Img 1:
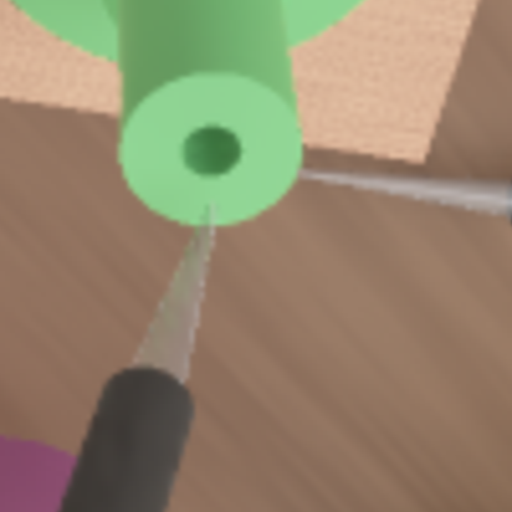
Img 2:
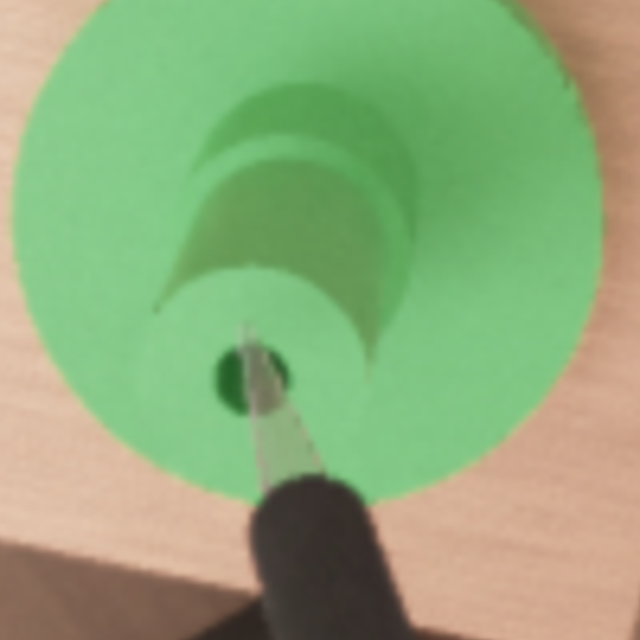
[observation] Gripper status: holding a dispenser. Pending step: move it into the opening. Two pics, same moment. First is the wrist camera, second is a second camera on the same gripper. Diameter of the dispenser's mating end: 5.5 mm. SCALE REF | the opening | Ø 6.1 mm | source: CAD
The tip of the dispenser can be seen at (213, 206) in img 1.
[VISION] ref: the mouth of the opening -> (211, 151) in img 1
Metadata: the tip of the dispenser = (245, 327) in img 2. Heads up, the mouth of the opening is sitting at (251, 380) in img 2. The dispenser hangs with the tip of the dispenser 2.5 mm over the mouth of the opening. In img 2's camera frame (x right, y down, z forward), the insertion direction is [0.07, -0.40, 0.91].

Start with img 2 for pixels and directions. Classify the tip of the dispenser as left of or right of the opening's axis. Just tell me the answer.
left
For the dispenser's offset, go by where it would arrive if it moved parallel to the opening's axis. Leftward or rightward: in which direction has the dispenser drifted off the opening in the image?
Leftward
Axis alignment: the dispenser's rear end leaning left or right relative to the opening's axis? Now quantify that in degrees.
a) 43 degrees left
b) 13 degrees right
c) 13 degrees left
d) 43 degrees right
b
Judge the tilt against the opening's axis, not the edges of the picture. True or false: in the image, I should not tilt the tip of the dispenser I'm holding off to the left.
True
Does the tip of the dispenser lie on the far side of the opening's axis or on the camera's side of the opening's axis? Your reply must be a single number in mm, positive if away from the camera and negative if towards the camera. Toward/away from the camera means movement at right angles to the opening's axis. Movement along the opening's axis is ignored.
-4.7
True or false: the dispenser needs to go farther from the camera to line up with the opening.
True
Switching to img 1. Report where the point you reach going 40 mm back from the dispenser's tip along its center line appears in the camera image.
(137, 436)
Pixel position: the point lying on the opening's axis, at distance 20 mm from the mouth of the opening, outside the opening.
(221, 270)
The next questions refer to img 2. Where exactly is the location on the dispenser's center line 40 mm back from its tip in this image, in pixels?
(319, 563)
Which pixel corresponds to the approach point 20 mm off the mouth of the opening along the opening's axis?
(226, 467)
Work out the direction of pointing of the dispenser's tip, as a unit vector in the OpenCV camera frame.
[-0.14, -0.48, 0.87]
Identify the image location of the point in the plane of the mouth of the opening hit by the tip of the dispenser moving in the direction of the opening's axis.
(248, 318)
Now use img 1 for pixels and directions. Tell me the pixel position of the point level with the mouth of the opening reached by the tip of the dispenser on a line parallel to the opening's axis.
(212, 192)
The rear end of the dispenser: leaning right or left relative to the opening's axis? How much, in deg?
left, 12 degrees
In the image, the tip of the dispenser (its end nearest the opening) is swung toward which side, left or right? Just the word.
right
